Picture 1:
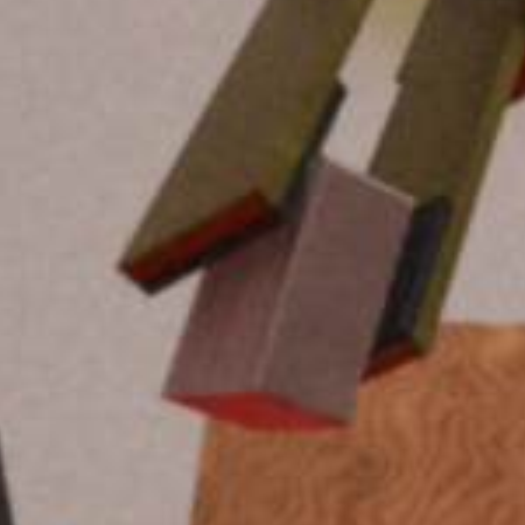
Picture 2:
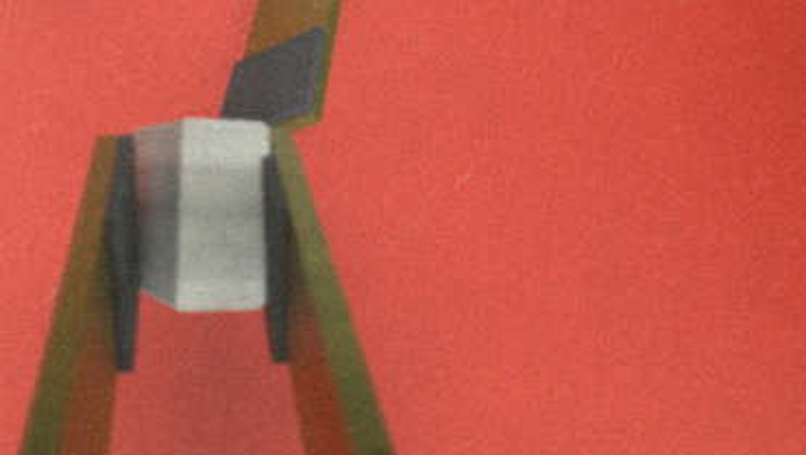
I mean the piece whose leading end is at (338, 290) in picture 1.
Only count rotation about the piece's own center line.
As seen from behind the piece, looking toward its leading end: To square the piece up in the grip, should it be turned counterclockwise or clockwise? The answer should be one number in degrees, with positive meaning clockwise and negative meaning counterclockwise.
-18
